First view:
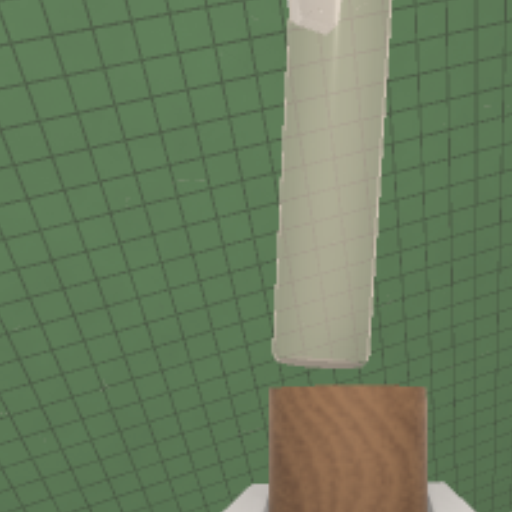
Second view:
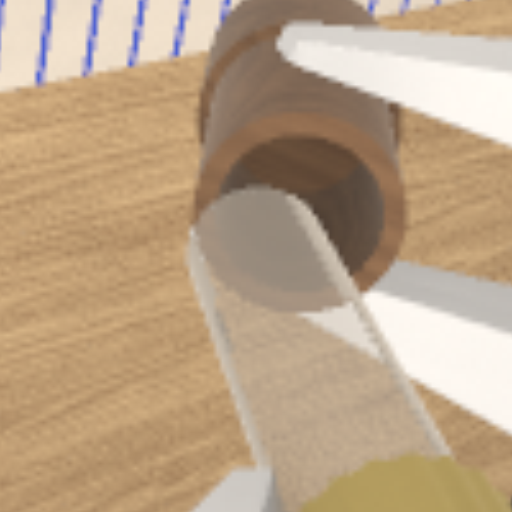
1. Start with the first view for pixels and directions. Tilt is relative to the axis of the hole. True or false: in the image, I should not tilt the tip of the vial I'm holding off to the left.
True

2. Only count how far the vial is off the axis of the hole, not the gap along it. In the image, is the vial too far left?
Yes

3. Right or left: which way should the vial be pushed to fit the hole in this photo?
It should be pushed to the right.

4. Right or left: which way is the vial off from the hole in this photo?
It's off to the left.

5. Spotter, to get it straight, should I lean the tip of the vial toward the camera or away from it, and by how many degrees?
Toward the camera, 10°

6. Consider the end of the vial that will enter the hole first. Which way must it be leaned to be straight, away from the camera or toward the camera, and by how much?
Toward the camera, 10°

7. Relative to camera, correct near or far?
Near
